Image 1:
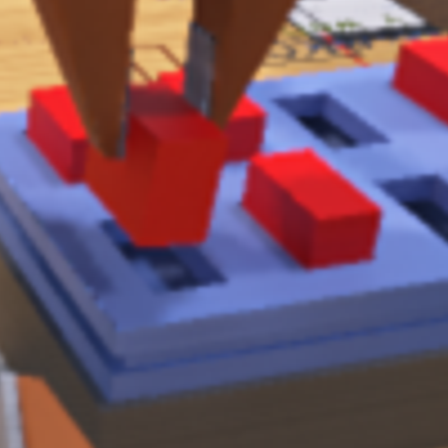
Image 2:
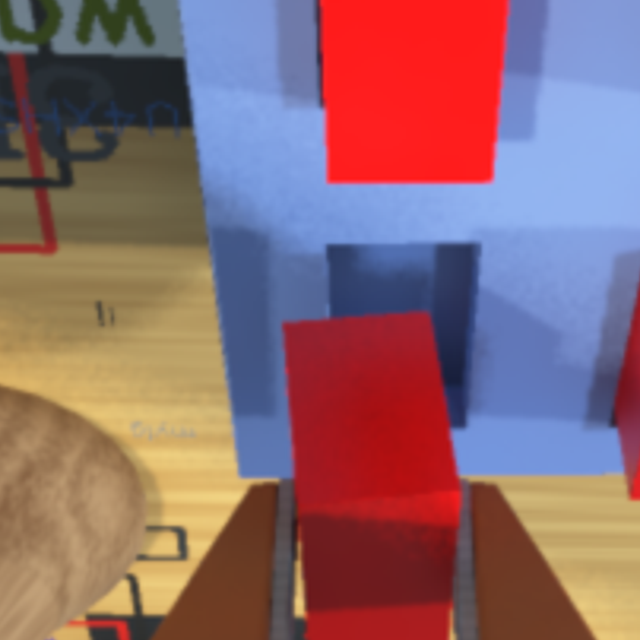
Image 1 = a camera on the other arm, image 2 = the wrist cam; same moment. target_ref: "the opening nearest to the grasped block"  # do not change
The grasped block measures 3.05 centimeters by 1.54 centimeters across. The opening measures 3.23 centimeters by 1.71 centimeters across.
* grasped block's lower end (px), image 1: (141, 211)
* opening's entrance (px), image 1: (159, 251)
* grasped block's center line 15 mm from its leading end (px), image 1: (154, 148)
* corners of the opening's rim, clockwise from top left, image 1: (95, 221), (164, 211), (229, 282), (154, 294)
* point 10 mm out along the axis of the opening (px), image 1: (164, 211)
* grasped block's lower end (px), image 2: (357, 411)
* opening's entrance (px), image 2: (400, 343)
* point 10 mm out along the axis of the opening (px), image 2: (403, 409)
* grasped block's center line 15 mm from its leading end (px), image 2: (370, 518)
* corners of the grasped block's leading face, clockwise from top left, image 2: (282, 321), (428, 310), (421, 488), (295, 498)
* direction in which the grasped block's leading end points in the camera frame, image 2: [-0.10, -0.76, 0.65]
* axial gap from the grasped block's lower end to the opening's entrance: 10.5 mm
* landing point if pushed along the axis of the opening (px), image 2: (356, 342)
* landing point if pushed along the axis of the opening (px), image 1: (137, 253)
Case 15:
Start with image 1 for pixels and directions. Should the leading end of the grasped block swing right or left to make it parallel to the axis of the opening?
right
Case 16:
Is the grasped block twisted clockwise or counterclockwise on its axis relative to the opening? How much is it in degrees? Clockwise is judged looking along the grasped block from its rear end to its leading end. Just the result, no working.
0 degrees
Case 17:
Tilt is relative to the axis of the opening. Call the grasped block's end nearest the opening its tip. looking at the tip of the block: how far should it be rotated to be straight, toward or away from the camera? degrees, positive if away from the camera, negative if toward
+3°
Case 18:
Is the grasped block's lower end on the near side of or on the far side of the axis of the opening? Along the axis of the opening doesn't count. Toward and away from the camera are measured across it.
near side
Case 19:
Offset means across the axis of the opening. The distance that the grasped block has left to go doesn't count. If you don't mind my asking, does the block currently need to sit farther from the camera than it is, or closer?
farther
